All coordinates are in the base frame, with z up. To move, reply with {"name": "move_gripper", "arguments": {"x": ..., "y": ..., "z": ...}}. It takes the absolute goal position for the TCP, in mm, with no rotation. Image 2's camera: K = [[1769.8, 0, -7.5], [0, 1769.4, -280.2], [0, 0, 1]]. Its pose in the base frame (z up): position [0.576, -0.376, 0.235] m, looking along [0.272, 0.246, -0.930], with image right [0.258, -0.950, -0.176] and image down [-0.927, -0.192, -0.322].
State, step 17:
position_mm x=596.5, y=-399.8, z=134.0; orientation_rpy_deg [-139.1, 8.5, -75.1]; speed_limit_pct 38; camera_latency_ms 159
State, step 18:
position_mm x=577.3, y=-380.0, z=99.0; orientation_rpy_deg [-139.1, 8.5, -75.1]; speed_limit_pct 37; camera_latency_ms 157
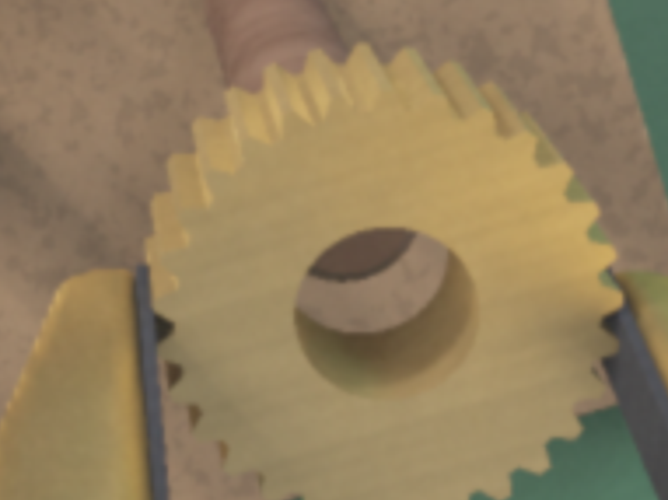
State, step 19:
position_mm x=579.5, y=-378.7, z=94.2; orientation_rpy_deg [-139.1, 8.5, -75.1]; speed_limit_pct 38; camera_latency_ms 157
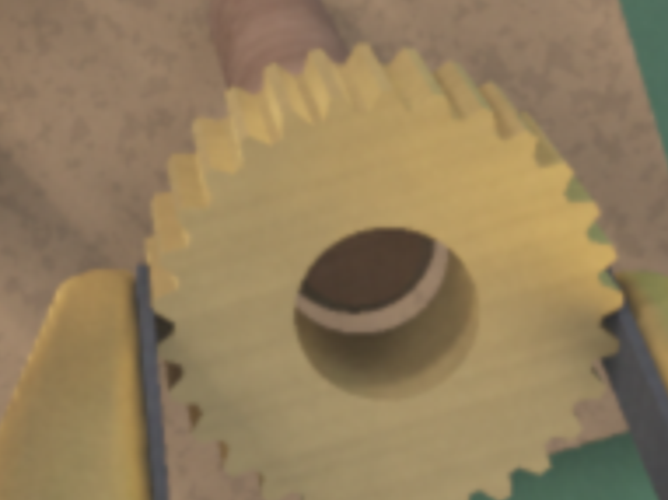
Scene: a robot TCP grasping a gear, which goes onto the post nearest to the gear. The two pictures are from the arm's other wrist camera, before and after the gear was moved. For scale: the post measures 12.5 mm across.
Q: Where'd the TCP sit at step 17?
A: x=596.5, y=-399.8, z=134.0

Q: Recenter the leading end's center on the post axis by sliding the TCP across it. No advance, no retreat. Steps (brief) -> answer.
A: Now at x=579.5, y=-378.7, z=94.2
Move by x=0.0, y=0.1, z=0.0
x: 579.5 + 0.0 = 579.5
y: -378.7 + 0.1 = -378.6
z: 94.2 + 0.0 = 94.2
=> {"name": "move_gripper", "arguments": {"x": 579.5, "y": -378.6, "z": 94.2}}

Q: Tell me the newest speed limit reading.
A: 38%
